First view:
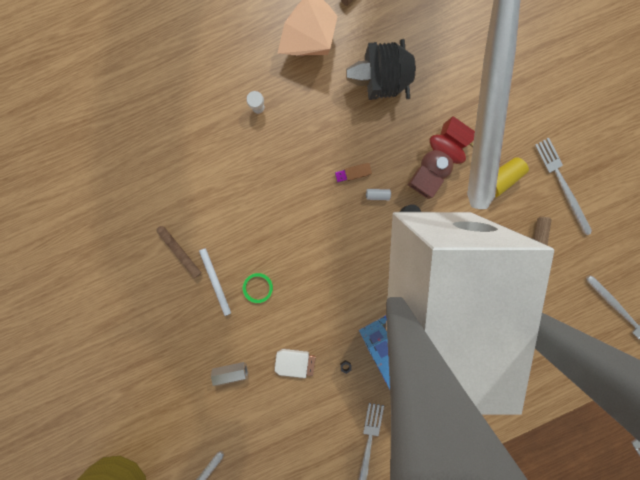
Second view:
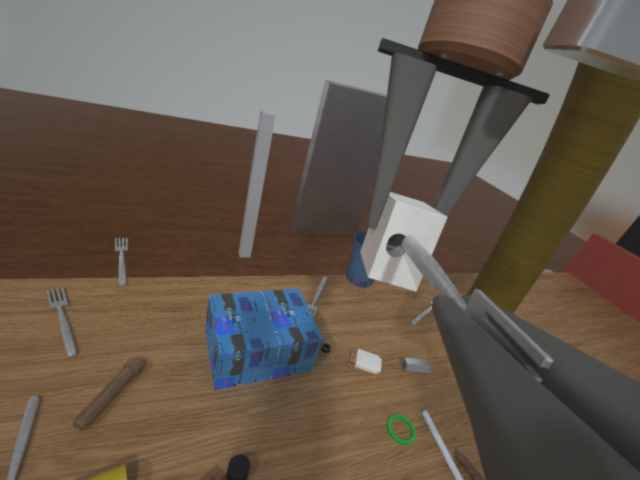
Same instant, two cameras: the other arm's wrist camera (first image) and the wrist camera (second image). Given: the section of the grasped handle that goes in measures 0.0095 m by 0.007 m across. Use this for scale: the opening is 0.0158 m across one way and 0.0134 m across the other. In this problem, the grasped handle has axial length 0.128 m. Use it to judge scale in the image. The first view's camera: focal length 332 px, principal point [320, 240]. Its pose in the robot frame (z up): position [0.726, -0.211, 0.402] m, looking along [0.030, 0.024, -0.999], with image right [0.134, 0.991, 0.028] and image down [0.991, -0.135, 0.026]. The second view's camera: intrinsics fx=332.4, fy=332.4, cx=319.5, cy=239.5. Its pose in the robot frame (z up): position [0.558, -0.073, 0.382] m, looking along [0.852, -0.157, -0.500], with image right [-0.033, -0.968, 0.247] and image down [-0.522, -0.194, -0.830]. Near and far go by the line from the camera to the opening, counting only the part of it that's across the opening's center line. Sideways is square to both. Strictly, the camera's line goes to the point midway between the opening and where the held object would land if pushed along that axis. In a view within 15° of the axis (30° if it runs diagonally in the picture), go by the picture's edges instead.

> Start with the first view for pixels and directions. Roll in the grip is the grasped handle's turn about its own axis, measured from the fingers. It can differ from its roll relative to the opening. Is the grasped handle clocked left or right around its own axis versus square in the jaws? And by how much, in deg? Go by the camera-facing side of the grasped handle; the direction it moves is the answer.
Left, 19 degrees
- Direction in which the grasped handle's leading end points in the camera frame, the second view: [0.03, -0.27, 0.96]
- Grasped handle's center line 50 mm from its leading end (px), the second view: [431, 271]
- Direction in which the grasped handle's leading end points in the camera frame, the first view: [0.00, 0.96, 0.27]
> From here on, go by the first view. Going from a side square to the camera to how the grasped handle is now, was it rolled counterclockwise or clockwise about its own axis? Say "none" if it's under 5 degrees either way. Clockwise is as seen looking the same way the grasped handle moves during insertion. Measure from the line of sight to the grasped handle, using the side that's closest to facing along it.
Counterclockwise
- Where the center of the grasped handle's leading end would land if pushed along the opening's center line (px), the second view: [404, 237]
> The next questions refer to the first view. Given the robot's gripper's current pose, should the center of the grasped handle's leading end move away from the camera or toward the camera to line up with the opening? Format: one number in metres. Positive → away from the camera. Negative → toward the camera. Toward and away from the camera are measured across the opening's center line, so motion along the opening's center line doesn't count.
0.007
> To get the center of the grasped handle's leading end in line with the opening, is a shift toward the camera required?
No
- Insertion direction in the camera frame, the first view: [0.00, 0.96, 0.27]
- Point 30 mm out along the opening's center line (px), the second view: [408, 261]
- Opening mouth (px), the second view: [397, 245]
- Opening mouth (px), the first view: [474, 226]
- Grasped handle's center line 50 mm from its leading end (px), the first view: [502, 33]
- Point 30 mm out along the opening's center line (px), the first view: [486, 136]
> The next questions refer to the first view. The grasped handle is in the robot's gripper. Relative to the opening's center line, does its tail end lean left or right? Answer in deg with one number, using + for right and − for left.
0
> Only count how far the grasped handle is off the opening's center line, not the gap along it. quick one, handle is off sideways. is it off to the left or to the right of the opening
to the right
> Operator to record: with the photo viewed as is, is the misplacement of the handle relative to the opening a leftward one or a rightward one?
Rightward
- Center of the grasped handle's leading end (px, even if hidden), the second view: [407, 240]
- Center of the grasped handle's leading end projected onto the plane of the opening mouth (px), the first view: [476, 230]
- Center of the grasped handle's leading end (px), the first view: [479, 207]
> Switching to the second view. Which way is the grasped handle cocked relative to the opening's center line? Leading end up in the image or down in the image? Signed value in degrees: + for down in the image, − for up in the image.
0
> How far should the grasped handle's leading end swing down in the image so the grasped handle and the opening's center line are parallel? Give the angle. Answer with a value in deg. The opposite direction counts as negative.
0
